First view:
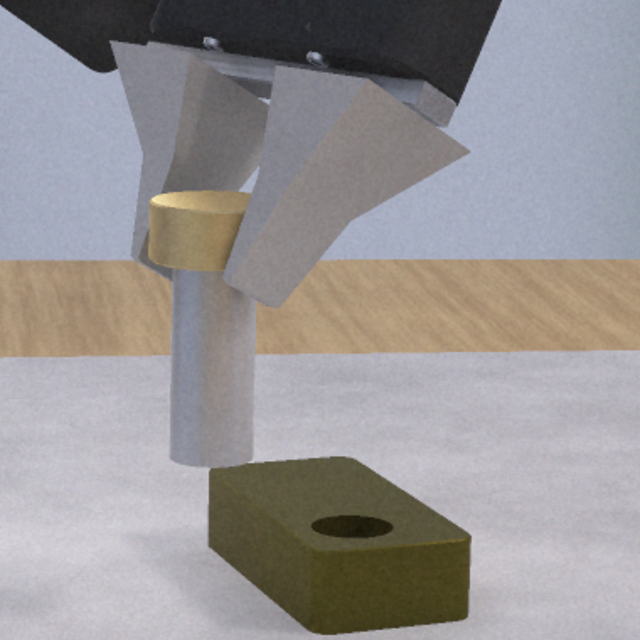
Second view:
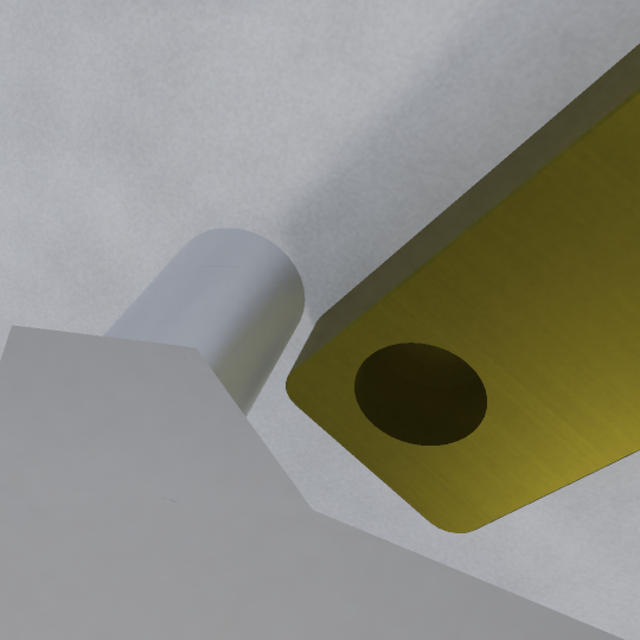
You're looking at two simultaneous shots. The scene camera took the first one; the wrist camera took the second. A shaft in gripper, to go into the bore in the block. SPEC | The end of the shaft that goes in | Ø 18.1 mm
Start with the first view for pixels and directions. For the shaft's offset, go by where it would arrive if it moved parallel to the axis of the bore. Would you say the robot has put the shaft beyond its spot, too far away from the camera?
No
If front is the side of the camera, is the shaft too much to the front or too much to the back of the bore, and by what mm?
Too much to the front, 7.0 mm.
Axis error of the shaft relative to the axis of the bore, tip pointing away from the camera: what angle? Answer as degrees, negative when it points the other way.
0
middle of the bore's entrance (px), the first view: [352, 526]
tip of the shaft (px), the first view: [211, 457]
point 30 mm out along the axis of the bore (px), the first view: [356, 394]
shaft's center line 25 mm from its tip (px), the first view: [213, 344]
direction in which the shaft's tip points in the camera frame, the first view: [-0.04, 0.99, 0.17]
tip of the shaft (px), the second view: [235, 291]
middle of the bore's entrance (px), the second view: [418, 395]
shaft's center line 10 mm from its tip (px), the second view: [208, 329]
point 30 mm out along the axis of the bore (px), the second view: [376, 534]
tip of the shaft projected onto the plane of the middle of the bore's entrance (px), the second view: [274, 237]
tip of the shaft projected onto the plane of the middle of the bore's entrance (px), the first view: [209, 533]
